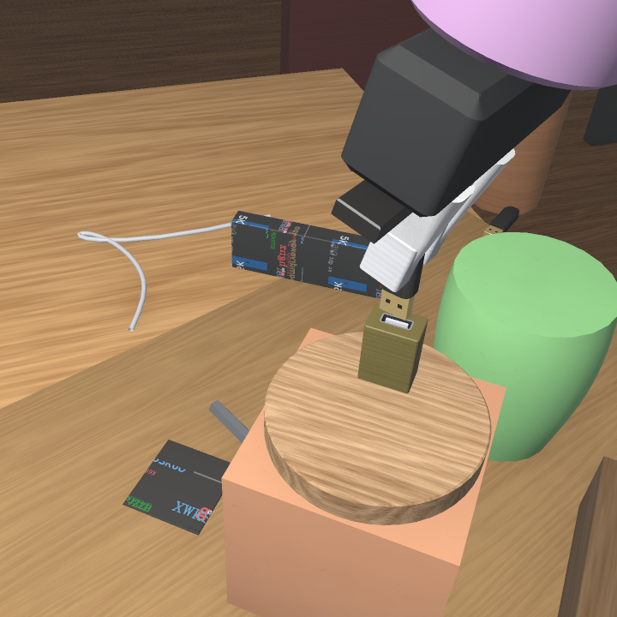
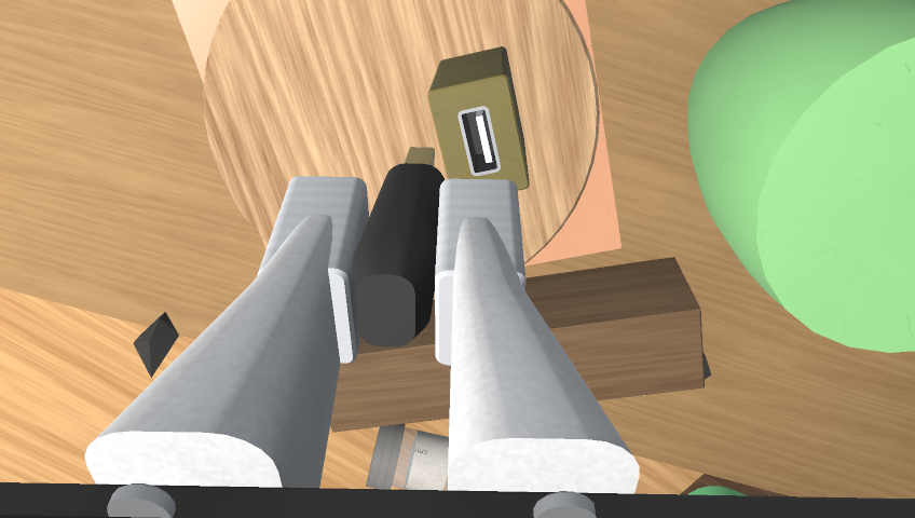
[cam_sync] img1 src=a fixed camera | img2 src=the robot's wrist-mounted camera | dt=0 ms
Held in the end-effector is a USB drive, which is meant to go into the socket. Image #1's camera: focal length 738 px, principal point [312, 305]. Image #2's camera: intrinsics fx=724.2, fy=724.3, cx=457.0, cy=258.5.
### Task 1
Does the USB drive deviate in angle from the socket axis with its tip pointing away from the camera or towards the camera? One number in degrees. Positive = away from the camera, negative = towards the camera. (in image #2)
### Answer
0.3
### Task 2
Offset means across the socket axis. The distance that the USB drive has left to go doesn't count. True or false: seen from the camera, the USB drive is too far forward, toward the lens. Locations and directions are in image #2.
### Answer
False
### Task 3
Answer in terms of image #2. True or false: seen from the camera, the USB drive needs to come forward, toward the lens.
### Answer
True
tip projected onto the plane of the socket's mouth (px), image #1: [390, 337]
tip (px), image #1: [395, 311]
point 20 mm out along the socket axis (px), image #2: [477, 175]
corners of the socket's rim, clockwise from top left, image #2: [460, 114], [484, 109], [497, 168], [474, 173]
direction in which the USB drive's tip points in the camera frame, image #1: [-0.05, 0.76, 0.65]
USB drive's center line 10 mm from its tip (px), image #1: [398, 292]
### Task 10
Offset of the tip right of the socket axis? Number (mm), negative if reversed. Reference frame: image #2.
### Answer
-9
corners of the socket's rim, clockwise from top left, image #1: [384, 313], [412, 322], [409, 329], [380, 320]
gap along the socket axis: 14 mm
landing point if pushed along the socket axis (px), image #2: [428, 155]
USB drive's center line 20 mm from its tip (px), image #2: [410, 221]
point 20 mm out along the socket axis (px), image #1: [403, 284]
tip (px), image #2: [422, 178]
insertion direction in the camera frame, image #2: [0.05, -0.44, 0.90]
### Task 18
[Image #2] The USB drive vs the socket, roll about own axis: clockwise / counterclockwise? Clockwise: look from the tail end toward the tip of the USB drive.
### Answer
clockwise
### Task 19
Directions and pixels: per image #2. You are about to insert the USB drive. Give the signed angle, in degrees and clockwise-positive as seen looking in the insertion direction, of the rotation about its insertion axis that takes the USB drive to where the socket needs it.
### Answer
-14.0°
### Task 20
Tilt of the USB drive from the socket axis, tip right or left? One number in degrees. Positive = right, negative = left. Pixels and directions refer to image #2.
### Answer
-0.1
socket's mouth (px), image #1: [396, 321]
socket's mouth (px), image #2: [479, 141]
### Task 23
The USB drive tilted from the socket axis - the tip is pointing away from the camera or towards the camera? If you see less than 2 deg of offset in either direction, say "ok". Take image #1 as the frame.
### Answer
ok
